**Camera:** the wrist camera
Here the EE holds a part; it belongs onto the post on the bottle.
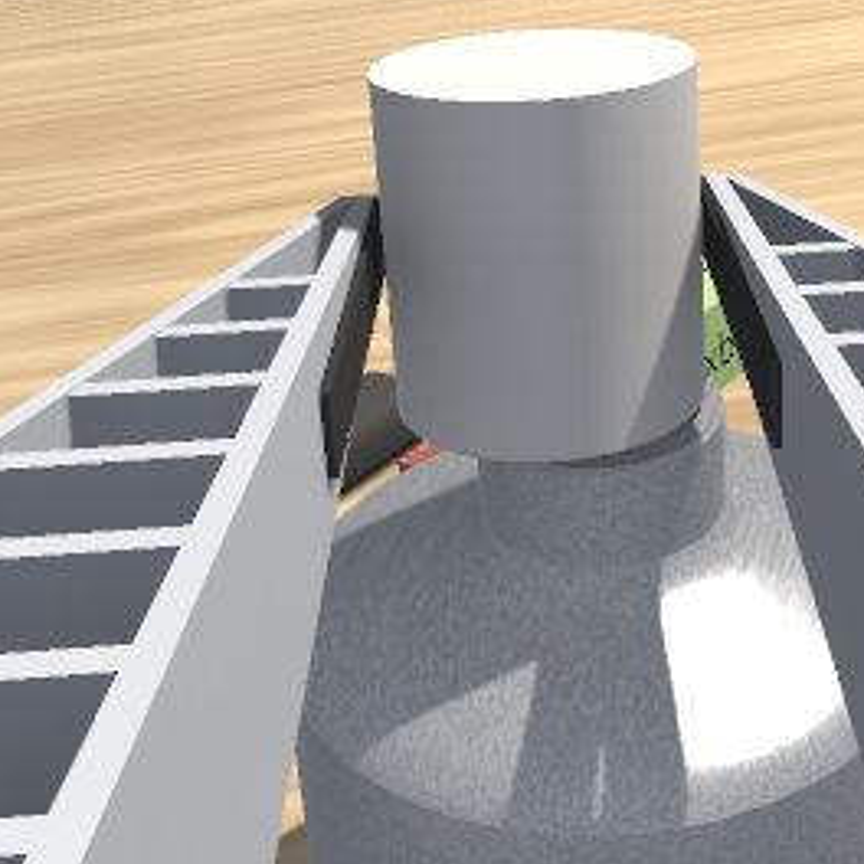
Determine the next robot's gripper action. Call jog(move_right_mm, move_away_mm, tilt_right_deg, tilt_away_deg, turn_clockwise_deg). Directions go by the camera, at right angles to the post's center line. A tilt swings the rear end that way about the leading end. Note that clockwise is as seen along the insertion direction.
jog(4.2, 1.4, 0, -5, 0)
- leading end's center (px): (552, 392)
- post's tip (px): (598, 403)
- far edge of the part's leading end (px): (551, 334)
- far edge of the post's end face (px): (594, 347)
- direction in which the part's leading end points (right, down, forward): [0.04, 0.96, 0.28]
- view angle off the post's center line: 60 degrees
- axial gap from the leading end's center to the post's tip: 2 mm
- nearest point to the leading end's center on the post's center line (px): (597, 382)
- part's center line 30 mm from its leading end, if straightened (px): (533, 79)
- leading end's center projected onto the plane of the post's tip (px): (553, 413)
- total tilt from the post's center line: 5 degrees
